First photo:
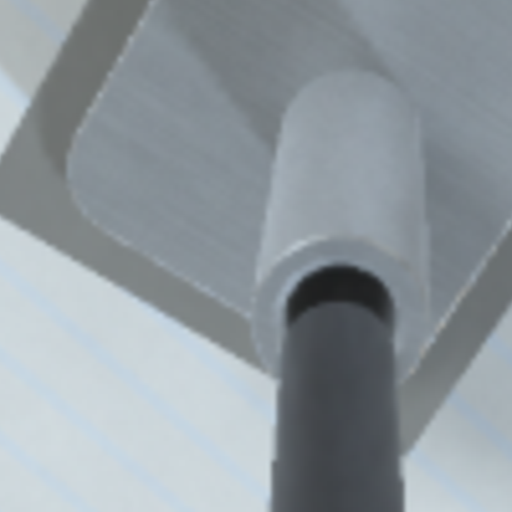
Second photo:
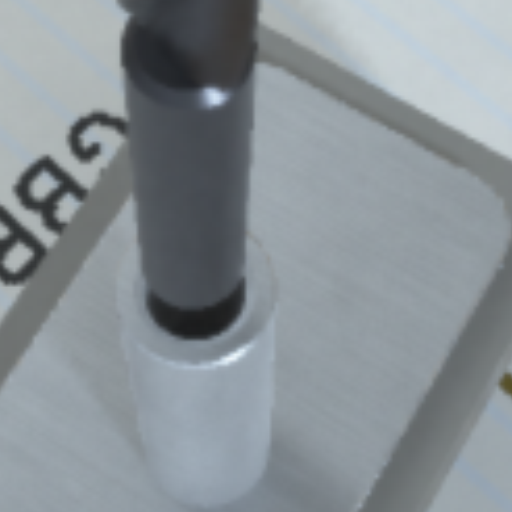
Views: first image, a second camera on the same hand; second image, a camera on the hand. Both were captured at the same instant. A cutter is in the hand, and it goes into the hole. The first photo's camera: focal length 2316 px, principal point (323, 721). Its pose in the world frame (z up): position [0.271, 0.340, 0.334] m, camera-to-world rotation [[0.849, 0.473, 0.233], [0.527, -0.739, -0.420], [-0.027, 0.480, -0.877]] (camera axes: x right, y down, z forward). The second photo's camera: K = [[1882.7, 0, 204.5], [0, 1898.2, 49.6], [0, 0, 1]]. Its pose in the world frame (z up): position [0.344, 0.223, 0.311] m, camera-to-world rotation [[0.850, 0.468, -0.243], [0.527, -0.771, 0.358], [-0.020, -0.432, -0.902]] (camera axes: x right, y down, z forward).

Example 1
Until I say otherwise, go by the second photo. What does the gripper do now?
It's lined up and straight, so slide it straight in.
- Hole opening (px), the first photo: (340, 322)
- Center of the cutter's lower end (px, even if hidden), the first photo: (337, 353)
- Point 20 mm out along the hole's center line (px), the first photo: (335, 395)
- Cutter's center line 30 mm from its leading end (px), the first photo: (337, 476)
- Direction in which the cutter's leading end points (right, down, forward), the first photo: [0.01, -0.48, 0.88]
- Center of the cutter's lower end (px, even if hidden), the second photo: (192, 261)
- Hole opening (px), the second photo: (195, 287)
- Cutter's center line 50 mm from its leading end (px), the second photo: (188, 50)
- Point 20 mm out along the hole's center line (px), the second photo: (190, 222)
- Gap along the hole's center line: 9 mm
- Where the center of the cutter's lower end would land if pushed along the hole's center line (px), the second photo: (194, 288)
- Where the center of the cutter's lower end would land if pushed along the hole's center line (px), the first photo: (339, 323)
